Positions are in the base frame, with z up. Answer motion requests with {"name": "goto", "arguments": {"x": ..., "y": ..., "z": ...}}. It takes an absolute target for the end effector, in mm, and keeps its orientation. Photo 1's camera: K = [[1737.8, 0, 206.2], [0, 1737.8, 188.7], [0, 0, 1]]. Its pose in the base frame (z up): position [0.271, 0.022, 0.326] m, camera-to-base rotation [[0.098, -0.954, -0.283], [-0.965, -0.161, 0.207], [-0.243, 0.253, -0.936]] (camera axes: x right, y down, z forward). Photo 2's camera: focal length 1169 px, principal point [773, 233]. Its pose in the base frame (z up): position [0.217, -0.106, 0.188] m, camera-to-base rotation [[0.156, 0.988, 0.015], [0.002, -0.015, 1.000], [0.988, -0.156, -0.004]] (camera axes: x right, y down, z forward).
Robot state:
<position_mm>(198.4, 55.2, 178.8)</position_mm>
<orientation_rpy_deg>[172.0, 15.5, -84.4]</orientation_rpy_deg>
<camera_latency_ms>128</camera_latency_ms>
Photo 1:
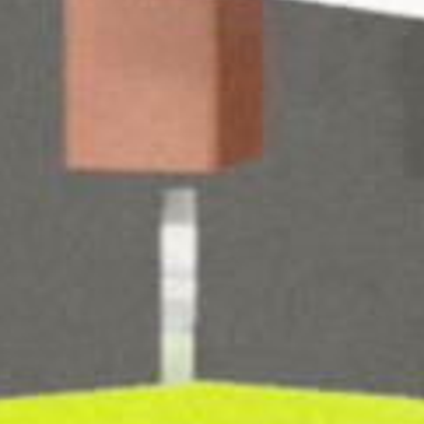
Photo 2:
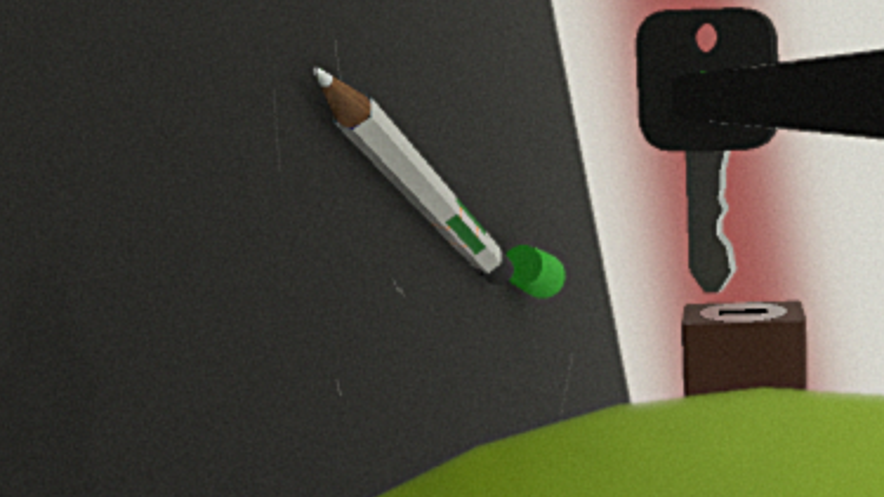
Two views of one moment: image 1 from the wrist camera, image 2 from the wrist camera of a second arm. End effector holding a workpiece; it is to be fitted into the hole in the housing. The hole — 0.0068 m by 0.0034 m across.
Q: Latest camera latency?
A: 128 ms
